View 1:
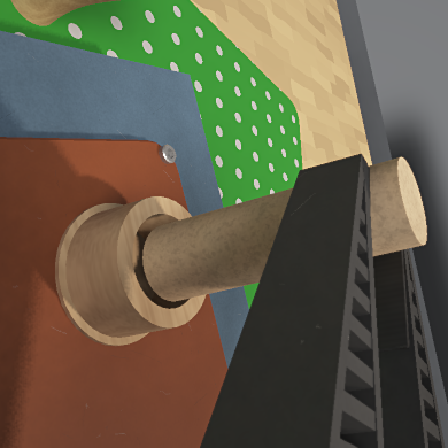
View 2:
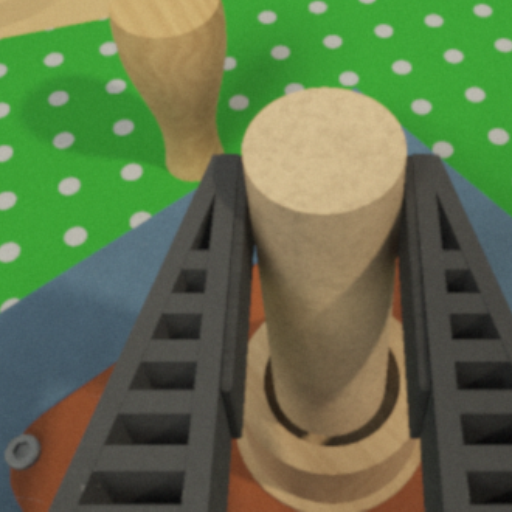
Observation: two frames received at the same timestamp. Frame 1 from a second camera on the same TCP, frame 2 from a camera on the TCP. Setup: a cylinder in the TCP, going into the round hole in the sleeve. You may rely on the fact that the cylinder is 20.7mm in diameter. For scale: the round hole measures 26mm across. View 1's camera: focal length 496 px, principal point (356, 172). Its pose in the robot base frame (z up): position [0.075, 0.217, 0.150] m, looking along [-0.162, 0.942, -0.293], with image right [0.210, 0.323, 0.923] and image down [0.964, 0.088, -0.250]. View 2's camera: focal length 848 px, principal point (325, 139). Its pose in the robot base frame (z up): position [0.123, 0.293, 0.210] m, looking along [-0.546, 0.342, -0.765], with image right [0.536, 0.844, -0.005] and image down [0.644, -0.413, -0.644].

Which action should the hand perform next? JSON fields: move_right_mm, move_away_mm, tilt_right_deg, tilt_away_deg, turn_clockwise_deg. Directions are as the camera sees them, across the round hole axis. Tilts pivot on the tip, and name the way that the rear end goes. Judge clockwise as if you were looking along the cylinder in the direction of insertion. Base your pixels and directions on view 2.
{"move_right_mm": 0.4, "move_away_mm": 1.3, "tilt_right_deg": 1, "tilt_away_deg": 0, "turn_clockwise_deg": 0}
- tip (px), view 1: (171, 262)
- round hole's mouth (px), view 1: (168, 260)
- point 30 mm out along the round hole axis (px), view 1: (264, 236)
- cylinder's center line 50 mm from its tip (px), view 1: (340, 219)
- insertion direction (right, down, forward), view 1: [-0.92, 0.25, 0.29]
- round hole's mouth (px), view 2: (332, 378)
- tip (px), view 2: (329, 381)
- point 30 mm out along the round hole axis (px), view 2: (332, 299)
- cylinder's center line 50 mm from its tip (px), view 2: (326, 229)
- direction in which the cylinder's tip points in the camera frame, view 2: [0.01, 0.65, 0.76]
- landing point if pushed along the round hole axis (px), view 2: (329, 385)
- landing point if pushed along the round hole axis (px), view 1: (166, 263)
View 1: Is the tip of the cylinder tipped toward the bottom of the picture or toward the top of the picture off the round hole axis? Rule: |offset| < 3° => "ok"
ok
